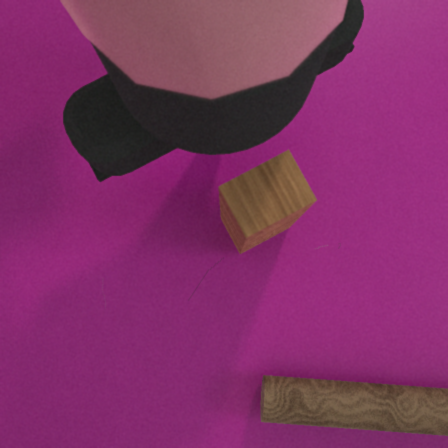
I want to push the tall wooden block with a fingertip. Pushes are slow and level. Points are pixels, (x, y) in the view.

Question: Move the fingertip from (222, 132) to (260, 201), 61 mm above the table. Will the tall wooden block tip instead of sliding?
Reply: Yes.
